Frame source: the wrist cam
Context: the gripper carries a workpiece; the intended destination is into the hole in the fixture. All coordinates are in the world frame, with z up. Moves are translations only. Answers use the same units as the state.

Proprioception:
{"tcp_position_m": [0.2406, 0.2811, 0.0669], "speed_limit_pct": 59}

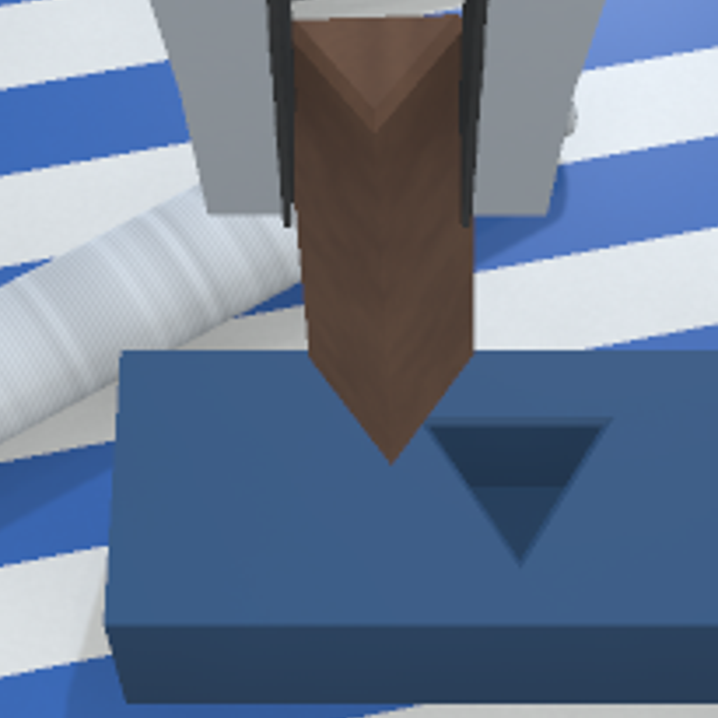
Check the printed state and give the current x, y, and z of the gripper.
[0.2406, 0.2811, 0.0669]
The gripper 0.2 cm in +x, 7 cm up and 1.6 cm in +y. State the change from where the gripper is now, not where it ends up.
[0.0020, 0.0160, 0.0700]
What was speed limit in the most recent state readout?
59%
